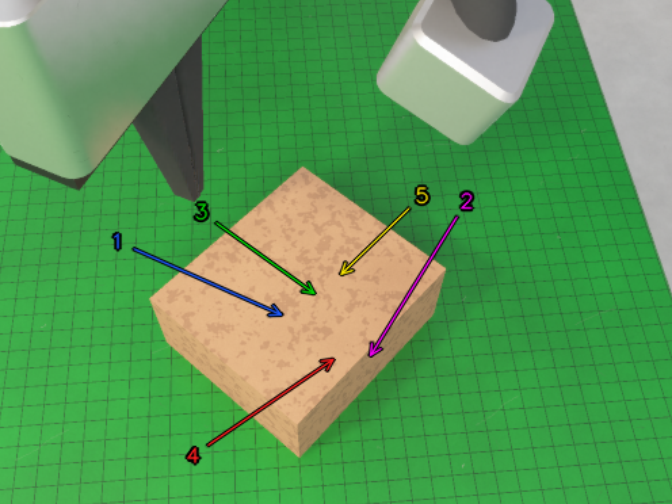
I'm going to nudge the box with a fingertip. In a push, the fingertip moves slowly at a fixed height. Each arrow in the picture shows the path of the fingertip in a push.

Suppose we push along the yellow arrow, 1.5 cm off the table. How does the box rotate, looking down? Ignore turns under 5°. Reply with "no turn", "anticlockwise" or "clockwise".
no turn
